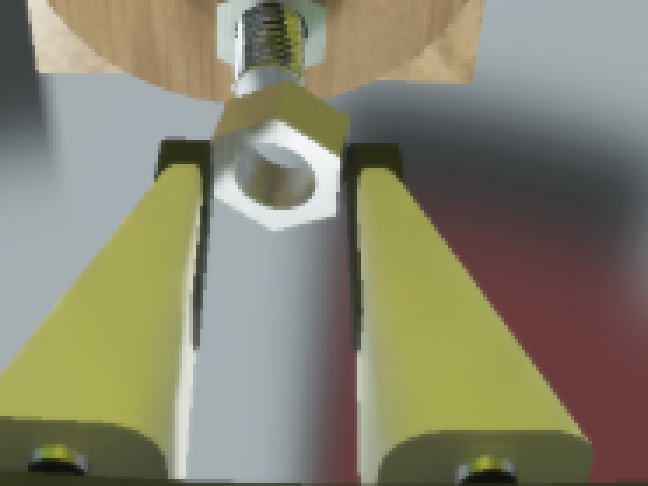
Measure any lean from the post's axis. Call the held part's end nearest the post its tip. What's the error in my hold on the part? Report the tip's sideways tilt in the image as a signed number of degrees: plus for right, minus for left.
12°

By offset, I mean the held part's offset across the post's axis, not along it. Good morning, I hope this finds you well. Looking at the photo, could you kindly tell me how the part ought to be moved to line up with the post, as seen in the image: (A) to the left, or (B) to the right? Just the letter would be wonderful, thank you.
A

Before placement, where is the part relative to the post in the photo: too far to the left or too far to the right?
It's too far to the right.

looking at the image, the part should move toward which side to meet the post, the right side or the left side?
the left side
